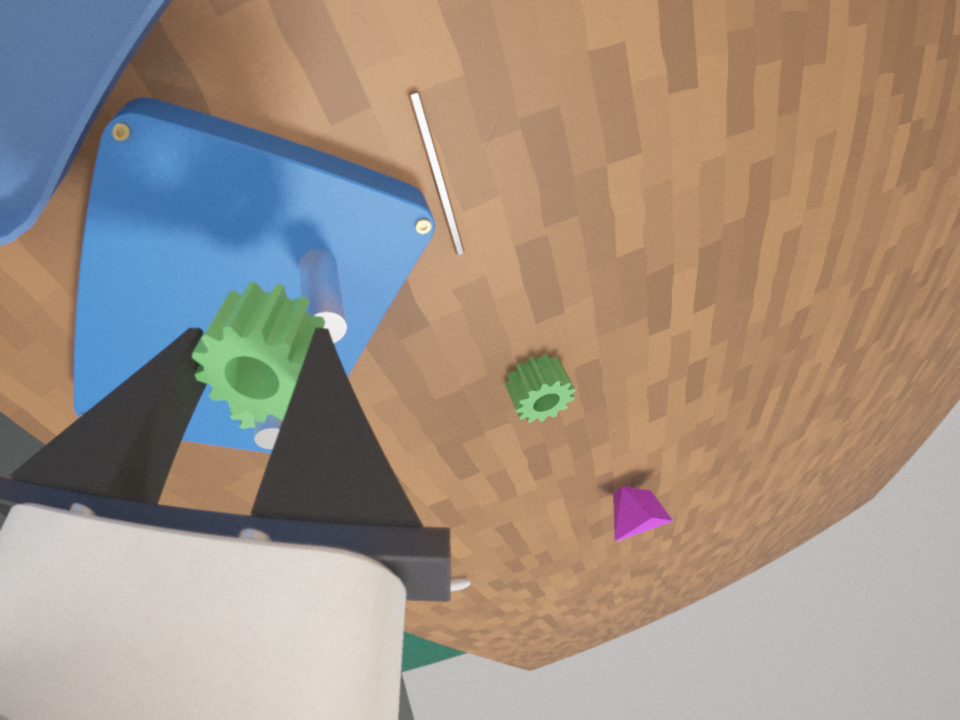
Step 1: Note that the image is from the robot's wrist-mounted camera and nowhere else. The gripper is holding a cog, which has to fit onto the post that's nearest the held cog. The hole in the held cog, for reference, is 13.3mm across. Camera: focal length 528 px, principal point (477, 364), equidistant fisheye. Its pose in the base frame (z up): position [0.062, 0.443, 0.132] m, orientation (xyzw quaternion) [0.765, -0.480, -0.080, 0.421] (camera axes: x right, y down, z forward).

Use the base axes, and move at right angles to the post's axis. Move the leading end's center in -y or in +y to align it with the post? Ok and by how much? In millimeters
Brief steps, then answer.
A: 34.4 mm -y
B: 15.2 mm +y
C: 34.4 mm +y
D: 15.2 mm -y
Move right ≈ 13.7 mm, along [0.38, -0.92, 0.00]
Move away from the camera ≈ 6.7 mm, along [-0.92, -0.38, 0.00]
y: 13.7 × -0.92 + 6.7 × -0.38 = -15.2 mm
Answer: D
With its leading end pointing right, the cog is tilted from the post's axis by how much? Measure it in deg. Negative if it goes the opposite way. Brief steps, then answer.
Leading end at (272, 331)
10 mm back along its center line: (260, 357)
If it were straight, that would be at (272, 360)
The difference has a component of 12.2 px left
At about 4.18 px/mm, that's 12.2 / 4.18 = 2.9 mm
Its rear end leans asin(2.9 / 10) = 17° that way, so its leading end points right
Answer: 17
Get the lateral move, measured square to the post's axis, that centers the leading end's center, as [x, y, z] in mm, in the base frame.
[-1.0, -15.2, 0.0]
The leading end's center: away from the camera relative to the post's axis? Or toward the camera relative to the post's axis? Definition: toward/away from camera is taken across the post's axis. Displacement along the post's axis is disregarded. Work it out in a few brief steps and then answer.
Leading end at (272, 331), post at (324, 329)
Gap along the axis ≈ 6.5 mm
Pushed straight on, it lands at (272, 313)
Its miss has a component of 19.3 px toward the camera
Scale that way ≈ 2.86 px/mm
Offset = 19.3 / 2.86 = 6.7 mm
Answer: Toward
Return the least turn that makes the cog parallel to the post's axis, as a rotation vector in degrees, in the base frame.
[17, 3, 0]
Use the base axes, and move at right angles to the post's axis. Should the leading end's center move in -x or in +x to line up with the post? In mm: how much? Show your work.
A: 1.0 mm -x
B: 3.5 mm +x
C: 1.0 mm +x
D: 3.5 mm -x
Move right ≈ 13.7 mm, along [0.38, -0.92, 0.00]
Move away from the camera ≈ 6.7 mm, along [-0.92, -0.38, 0.00]
x: 13.7 × 0.38 + 6.7 × -0.92 = -1.0 mm
Answer: A
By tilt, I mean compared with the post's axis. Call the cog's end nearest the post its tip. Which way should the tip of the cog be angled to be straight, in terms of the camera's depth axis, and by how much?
Toward the camera, 4°
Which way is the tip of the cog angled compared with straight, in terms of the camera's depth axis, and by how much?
Away from the camera, 4°
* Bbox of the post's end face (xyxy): [303, 312, 346, 344]
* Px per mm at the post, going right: 3.7
